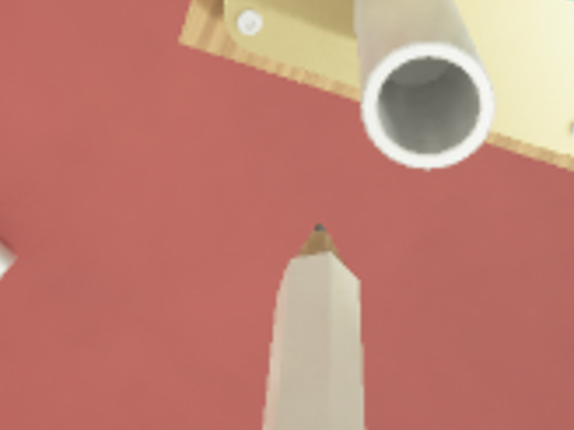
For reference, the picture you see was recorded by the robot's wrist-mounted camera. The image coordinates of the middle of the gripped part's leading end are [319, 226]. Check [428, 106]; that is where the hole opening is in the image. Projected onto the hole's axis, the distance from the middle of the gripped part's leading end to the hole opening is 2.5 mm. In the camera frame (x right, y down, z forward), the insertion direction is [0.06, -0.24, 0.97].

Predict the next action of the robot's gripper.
Move the gripped part 15.6 mm to the right and 14.7 mm toward the viewer. Then push it straight in.
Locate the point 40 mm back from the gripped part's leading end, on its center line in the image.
[314, 383]
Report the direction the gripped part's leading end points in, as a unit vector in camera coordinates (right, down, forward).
[0.06, -0.24, 0.97]
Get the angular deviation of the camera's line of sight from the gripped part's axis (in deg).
23 degrees
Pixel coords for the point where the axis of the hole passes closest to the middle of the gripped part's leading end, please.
[429, 112]
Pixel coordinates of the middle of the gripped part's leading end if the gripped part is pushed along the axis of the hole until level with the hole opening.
[320, 219]
